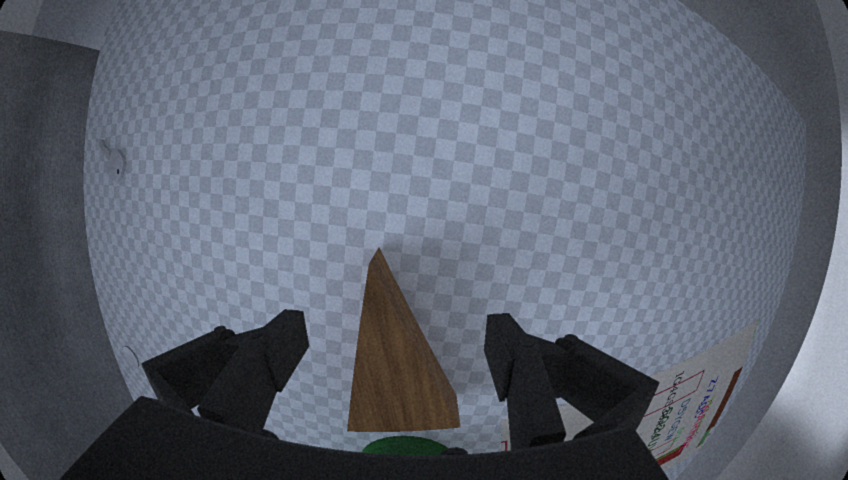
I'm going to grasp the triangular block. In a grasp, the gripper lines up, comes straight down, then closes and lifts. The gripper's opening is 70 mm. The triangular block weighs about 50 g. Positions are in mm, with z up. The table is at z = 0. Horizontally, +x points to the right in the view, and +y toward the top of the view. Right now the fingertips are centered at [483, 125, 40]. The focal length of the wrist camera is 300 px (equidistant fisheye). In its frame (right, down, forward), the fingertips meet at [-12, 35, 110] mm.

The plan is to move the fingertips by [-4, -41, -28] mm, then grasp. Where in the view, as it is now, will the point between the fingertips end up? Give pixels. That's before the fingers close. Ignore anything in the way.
[394, 371]

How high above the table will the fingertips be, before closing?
12 mm

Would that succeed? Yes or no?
Yes

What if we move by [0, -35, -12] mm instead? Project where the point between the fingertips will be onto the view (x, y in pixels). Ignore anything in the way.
[399, 383]

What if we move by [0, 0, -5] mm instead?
[394, 327]
